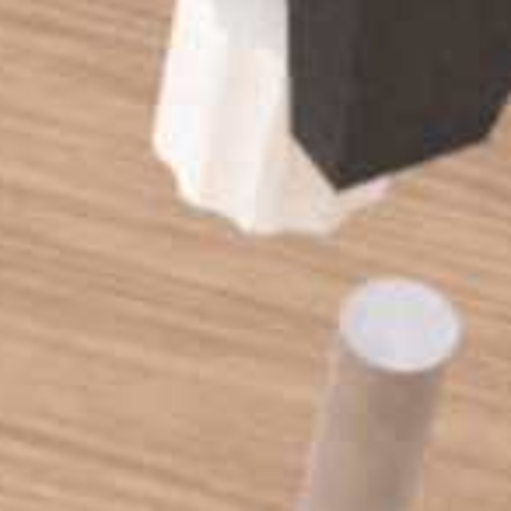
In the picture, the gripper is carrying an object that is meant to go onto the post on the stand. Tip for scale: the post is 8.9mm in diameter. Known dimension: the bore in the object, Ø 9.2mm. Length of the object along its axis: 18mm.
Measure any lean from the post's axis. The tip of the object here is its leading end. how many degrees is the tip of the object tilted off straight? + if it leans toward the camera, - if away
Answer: -2°

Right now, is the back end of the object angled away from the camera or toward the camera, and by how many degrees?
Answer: Toward the camera, 2 degrees

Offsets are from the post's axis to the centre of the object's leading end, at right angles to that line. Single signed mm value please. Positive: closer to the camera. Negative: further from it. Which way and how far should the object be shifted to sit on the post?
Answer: 5.6

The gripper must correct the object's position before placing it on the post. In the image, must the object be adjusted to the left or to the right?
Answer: To the right

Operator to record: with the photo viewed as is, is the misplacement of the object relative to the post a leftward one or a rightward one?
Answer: Leftward
